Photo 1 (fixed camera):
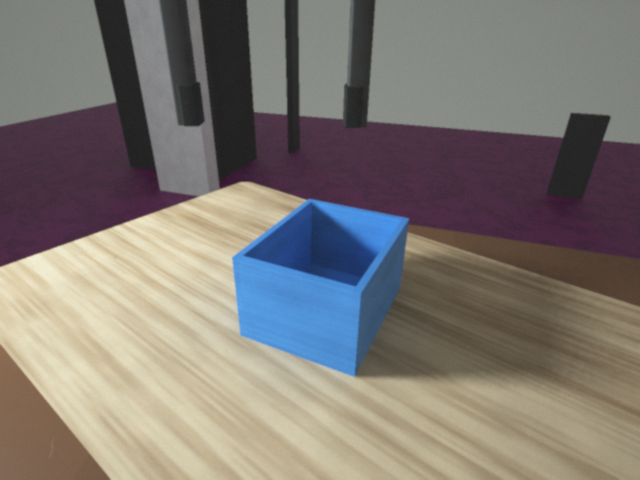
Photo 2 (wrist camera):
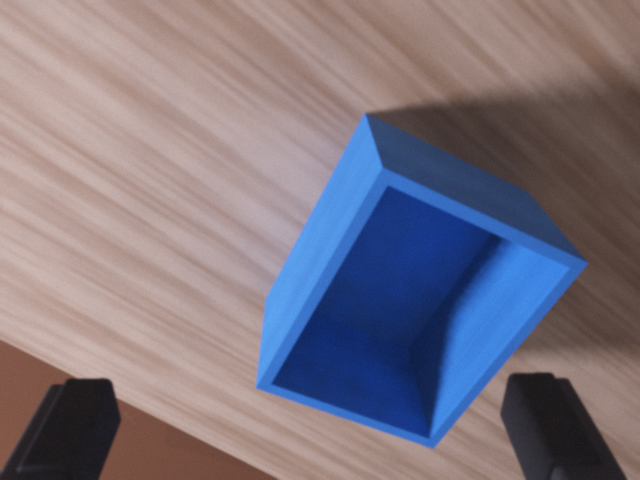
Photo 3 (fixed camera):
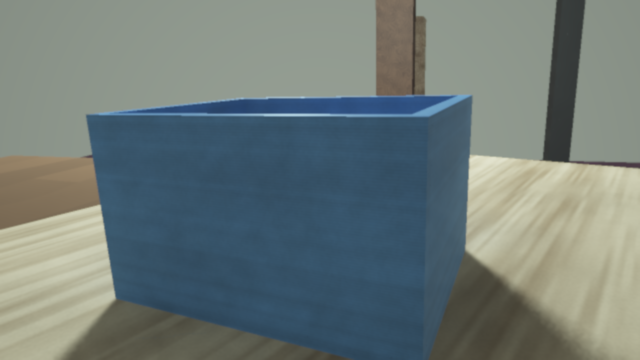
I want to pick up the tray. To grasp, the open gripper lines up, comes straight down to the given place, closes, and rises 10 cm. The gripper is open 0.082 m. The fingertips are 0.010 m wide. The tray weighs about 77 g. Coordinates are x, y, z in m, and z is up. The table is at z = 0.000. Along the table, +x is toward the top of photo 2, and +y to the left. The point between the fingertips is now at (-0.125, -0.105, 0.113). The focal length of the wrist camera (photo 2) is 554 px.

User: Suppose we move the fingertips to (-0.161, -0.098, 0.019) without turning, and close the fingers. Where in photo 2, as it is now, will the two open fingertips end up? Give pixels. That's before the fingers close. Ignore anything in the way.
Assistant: (189, 290) and (398, 288)

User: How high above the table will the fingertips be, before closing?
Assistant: 0.019 m

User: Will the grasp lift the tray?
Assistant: Yes.
